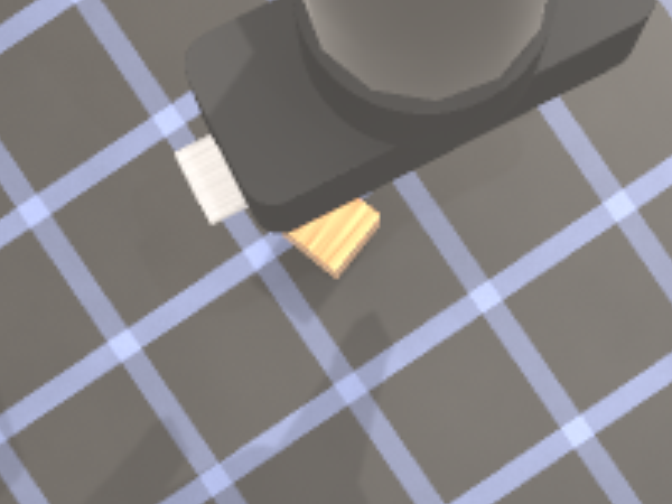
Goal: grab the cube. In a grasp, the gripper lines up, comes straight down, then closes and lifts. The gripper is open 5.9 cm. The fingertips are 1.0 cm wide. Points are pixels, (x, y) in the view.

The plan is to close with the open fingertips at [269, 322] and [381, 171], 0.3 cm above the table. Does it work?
Yes.
